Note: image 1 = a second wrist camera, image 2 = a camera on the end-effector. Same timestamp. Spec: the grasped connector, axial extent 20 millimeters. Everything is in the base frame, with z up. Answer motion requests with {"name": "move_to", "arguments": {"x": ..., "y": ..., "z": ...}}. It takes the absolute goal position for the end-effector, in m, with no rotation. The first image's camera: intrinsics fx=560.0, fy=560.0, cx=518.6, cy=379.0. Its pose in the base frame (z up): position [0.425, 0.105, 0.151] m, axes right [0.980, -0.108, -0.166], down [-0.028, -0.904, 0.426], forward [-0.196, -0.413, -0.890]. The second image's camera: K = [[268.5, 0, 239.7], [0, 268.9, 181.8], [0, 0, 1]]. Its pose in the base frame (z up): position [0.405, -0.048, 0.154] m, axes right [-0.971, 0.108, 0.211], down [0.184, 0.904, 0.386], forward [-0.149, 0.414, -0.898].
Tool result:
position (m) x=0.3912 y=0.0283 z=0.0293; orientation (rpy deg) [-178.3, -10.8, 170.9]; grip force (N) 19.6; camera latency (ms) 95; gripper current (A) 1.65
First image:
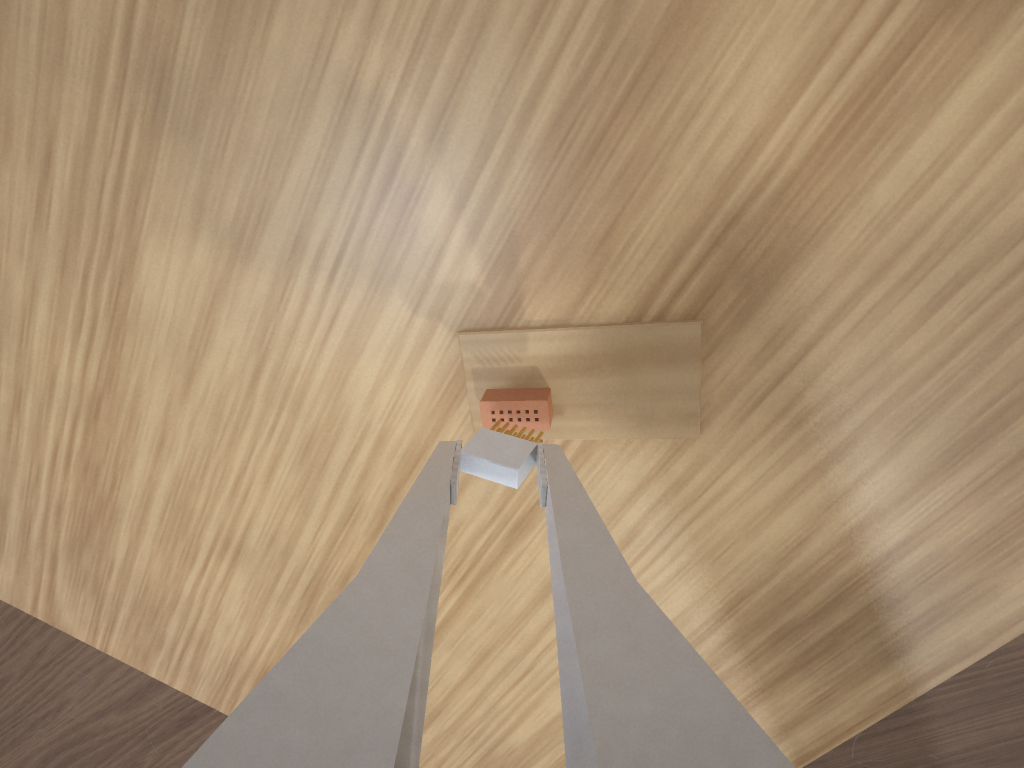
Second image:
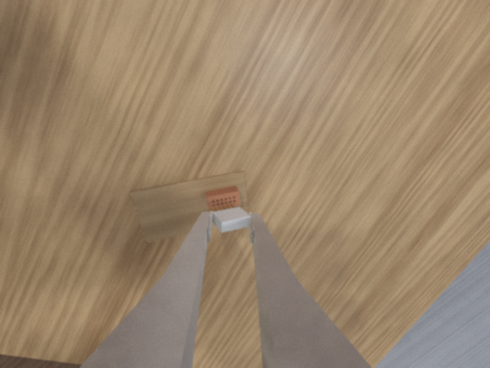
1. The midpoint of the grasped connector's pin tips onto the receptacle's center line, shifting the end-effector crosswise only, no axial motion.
{"name": "move_to", "arguments": {"x": 0.3880, "y": 0.0284, "z": 0.0293}}
